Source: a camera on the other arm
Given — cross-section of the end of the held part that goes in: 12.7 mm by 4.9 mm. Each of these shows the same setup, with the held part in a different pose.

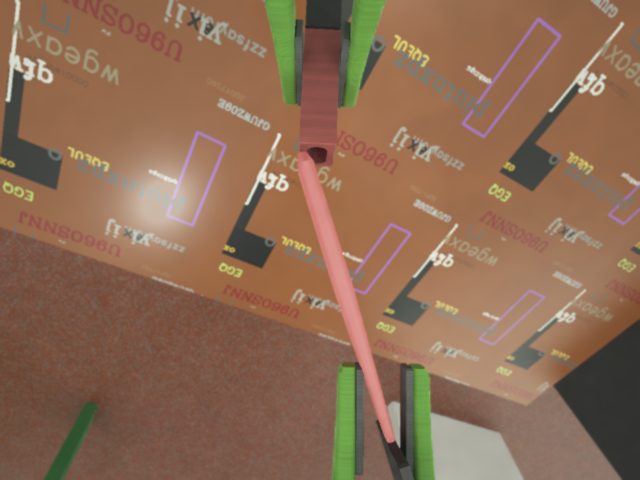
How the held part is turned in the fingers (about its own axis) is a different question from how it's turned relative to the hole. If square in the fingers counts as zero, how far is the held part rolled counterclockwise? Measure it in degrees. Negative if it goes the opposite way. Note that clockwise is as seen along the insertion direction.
0

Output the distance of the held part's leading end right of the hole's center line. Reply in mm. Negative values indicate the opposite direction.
-4.6

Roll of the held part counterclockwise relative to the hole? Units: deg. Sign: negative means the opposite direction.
0

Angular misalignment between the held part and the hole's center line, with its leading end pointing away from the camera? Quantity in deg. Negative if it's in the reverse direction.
2
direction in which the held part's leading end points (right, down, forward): [-0.29, -0.95, 0.15]

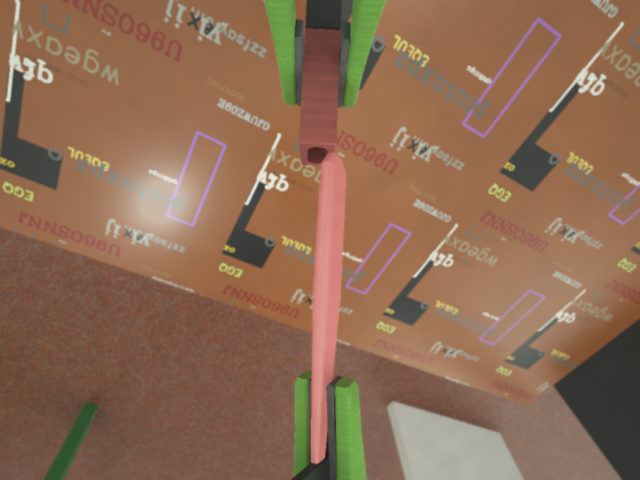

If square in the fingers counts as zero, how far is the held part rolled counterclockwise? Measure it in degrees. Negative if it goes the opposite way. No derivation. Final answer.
-4

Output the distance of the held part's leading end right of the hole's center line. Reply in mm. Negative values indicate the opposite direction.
5.5

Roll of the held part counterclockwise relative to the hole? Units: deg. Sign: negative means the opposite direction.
25

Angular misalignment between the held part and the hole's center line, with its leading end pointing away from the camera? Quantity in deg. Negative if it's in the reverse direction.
4
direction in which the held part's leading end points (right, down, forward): [0.06, -0.97, 0.21]

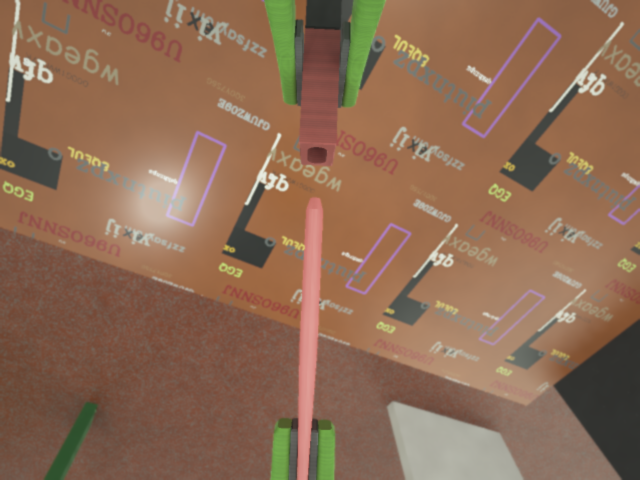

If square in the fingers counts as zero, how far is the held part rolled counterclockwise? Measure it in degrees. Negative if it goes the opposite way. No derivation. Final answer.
0

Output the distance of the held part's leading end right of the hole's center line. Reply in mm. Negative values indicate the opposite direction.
0.0

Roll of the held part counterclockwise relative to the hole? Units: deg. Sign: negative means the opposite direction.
0

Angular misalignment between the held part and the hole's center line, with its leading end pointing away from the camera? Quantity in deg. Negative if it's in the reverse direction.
0
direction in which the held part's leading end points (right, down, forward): [0.04, -0.99, 0.14]

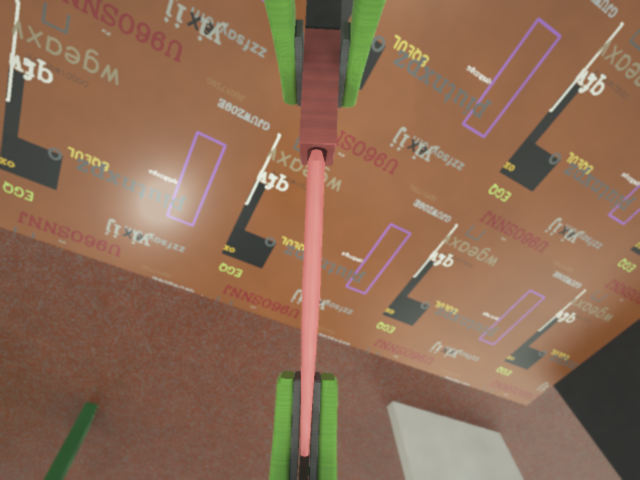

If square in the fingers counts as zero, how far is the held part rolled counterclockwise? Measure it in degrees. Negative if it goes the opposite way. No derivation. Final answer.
0

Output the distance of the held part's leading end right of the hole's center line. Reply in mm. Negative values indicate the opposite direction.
-0.2

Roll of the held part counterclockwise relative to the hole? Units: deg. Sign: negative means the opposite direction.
0

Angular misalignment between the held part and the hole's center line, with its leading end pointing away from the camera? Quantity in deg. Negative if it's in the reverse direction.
-2
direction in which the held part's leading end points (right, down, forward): [0.04, -0.99, 0.10]

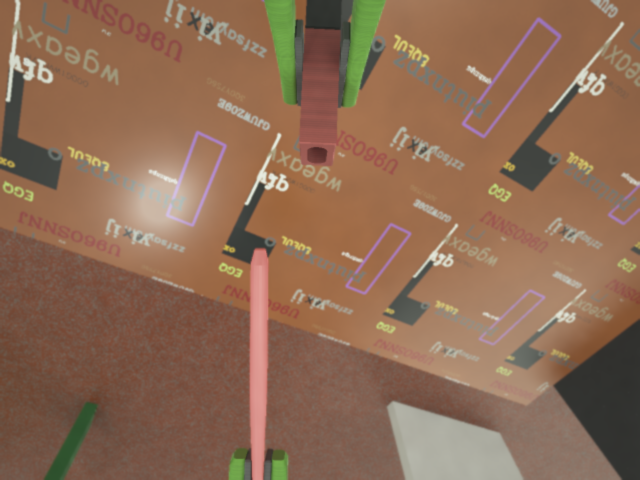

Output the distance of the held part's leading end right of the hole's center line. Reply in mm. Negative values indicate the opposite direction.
-15.7

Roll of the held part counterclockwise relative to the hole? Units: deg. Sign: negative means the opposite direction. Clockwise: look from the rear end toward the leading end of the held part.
-7

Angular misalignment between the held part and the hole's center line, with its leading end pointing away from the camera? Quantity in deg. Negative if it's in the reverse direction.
-11
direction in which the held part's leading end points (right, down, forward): [0.02, -1.00, -0.05]

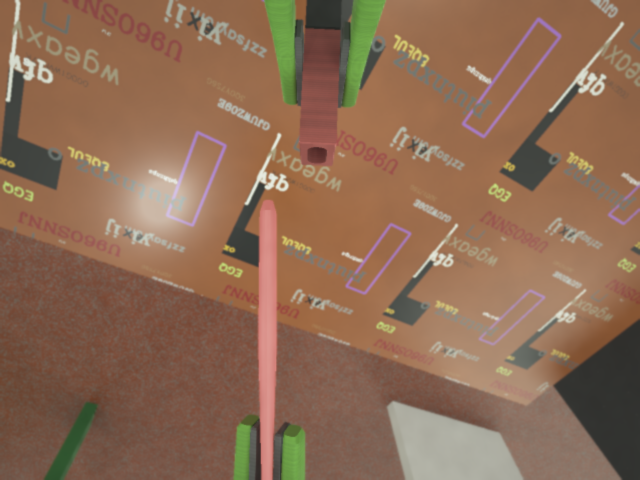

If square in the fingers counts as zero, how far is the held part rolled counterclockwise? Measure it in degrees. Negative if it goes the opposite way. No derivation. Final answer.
-23

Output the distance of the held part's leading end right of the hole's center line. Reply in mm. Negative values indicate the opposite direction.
-14.3

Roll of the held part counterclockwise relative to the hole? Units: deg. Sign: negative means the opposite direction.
-4

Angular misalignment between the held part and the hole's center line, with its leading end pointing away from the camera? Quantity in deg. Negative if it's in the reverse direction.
5
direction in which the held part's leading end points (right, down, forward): [-0.02, -0.98, 0.22]

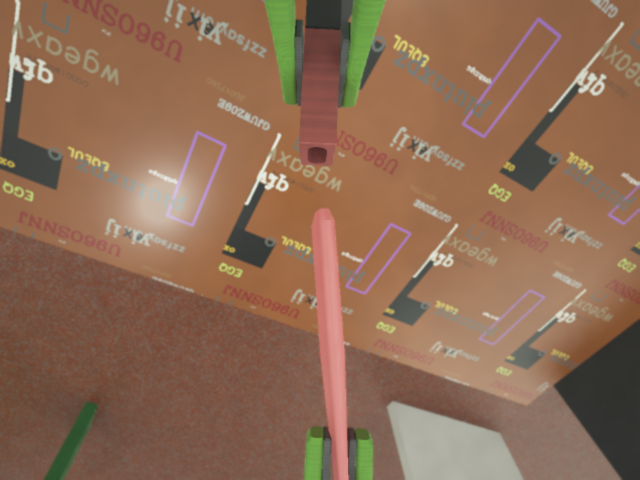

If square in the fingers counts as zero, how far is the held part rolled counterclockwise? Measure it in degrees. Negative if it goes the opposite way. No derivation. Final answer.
-13

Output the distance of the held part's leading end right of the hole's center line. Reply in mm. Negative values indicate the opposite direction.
2.2

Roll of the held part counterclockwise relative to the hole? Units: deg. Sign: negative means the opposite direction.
-13

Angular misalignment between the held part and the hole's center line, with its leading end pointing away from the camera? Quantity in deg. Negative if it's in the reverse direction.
-1
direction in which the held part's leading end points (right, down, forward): [-0.07, -0.99, 0.13]

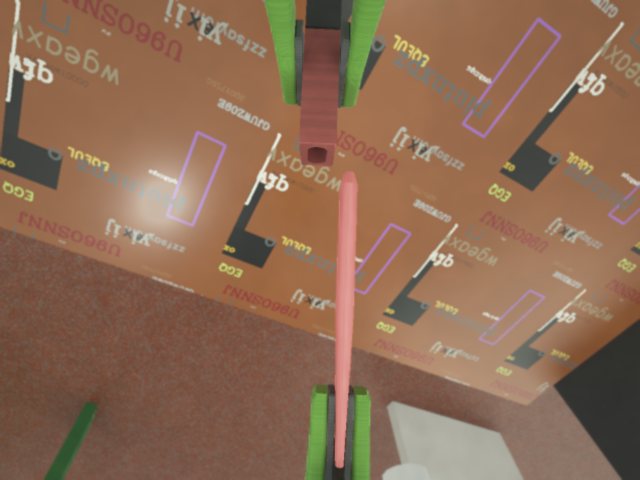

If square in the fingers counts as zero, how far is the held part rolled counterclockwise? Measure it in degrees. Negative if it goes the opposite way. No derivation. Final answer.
2

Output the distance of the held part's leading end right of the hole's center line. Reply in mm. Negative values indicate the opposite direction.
10.0

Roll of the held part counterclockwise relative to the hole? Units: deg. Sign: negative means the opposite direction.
2

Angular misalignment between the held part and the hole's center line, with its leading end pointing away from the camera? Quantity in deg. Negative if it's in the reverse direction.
-3
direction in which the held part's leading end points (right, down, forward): [0.04, -1.00, 0.08]
